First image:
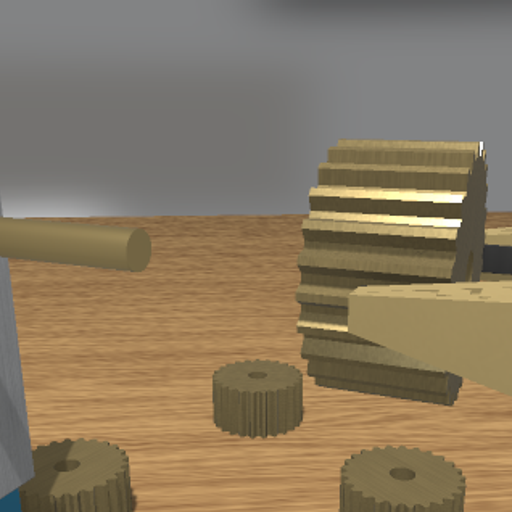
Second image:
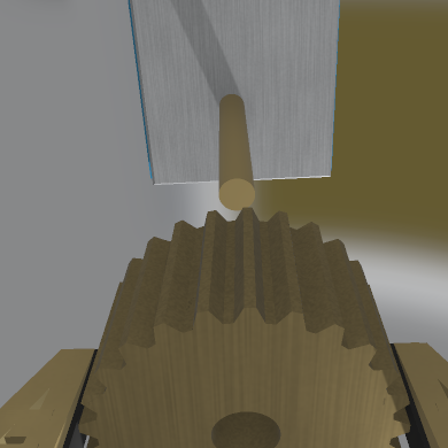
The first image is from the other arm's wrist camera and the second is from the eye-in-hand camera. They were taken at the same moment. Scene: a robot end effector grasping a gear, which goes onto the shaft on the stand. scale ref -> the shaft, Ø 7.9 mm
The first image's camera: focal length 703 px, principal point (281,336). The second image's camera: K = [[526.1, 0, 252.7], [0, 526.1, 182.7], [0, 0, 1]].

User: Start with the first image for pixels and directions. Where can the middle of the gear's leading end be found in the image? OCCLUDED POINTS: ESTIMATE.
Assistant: (338,265)

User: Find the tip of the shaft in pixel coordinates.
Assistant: (139,250)

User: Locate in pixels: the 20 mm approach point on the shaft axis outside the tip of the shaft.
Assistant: (238,260)

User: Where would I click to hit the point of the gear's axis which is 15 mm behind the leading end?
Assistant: (433,273)

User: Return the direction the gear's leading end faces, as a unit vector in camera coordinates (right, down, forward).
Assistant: [-0.93, -0.12, 0.35]

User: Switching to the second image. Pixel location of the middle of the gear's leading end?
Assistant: (244,317)

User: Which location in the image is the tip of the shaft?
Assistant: (237,194)

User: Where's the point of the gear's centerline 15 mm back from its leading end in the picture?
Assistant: (245,398)

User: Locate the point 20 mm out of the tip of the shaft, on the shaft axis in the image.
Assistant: (240,247)

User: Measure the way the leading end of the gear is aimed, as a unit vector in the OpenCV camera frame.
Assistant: [-0.02, -0.46, 0.89]

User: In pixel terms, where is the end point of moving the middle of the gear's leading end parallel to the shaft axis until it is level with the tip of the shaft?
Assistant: (237,198)

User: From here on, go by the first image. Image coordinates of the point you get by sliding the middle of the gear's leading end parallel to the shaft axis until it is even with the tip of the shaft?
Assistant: (138,246)

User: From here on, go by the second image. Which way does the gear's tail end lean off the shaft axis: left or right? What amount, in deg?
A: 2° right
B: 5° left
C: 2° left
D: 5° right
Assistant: C

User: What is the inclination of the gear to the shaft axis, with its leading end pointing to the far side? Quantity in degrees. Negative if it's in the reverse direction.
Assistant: 0

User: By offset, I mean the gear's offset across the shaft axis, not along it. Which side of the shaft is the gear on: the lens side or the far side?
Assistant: the far side

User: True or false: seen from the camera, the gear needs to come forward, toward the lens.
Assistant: True

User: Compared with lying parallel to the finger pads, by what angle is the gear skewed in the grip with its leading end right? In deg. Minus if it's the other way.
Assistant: 0
